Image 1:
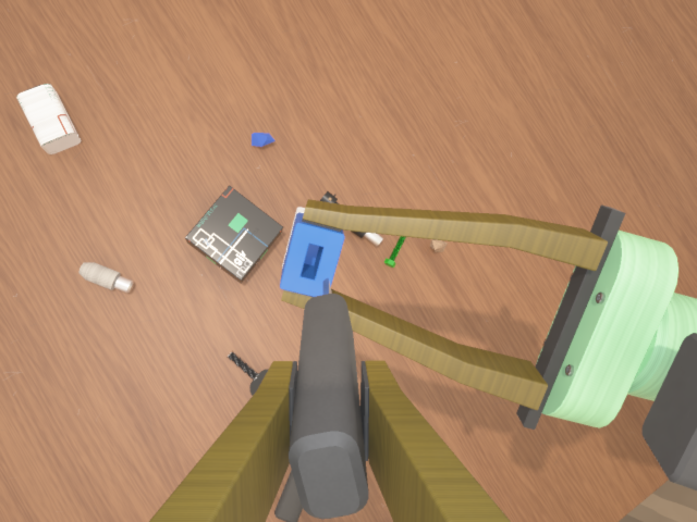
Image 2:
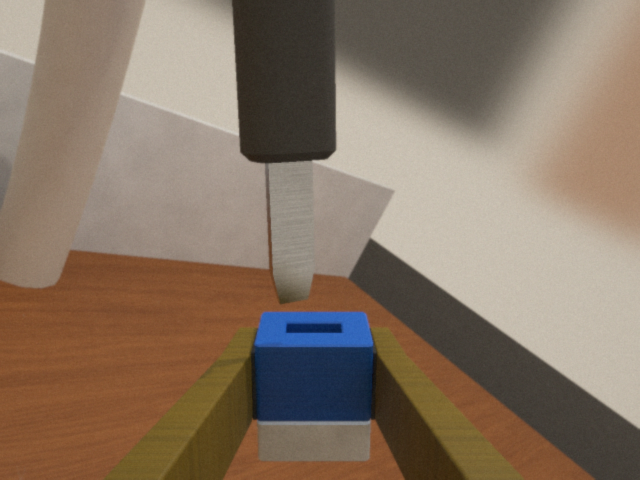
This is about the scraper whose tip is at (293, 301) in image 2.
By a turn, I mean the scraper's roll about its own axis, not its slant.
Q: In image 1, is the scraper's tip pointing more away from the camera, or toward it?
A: Away

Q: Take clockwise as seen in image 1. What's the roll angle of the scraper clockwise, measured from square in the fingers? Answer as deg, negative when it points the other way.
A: -12

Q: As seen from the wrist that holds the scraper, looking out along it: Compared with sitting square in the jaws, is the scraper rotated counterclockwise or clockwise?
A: Counterclockwise

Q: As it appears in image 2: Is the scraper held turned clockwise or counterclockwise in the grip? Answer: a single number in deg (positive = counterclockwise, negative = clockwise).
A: 12
